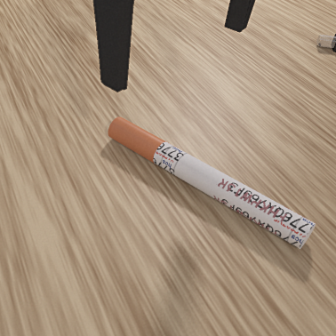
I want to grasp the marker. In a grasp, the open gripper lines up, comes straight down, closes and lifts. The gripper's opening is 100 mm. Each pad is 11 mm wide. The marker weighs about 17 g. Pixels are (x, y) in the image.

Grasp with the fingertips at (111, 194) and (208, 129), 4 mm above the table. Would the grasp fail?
No.
